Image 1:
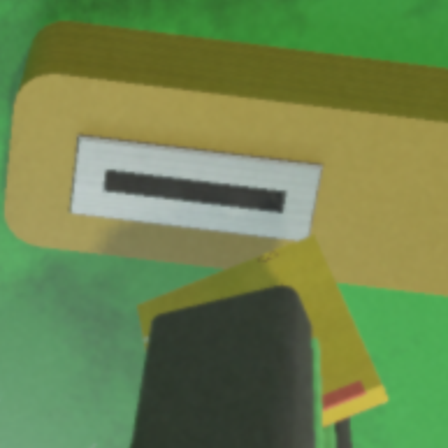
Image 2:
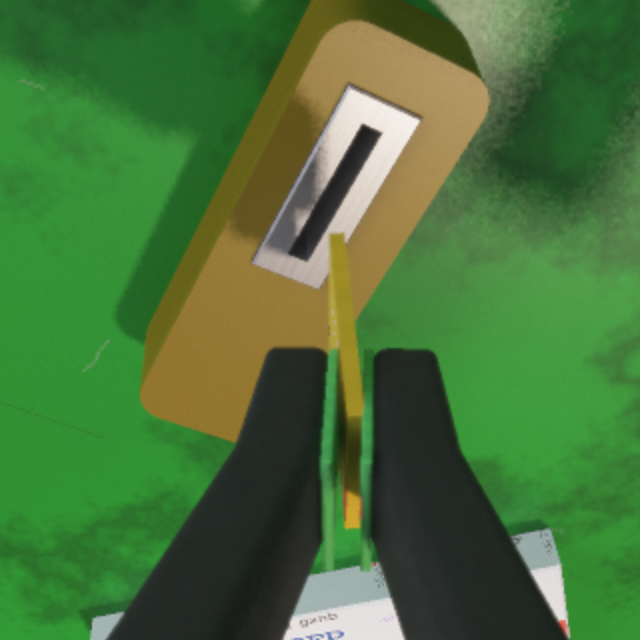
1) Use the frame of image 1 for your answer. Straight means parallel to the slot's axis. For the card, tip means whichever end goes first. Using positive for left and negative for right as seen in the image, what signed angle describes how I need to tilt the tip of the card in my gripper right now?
-9°
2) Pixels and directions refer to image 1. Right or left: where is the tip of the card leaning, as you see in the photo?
left
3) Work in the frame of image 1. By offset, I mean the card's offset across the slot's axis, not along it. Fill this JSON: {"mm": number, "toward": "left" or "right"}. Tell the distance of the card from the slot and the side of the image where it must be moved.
{"mm": 4.3, "toward": "left"}
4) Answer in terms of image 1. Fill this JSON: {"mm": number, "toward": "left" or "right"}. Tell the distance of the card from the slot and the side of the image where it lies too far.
{"mm": 4.3, "toward": "right"}
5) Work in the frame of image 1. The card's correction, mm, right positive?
-4.3 mm
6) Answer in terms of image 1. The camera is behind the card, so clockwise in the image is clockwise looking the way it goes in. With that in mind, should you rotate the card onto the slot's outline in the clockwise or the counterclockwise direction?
Rotate it in the clockwise direction.
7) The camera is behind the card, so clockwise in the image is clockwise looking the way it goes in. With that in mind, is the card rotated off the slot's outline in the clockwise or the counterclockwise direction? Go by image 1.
It's rotated off in the counterclockwise direction.
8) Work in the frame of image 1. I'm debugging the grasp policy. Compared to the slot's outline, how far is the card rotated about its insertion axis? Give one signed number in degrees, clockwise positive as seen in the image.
-28°
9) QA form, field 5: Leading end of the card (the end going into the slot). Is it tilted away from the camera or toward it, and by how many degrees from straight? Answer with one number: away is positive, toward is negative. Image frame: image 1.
3°
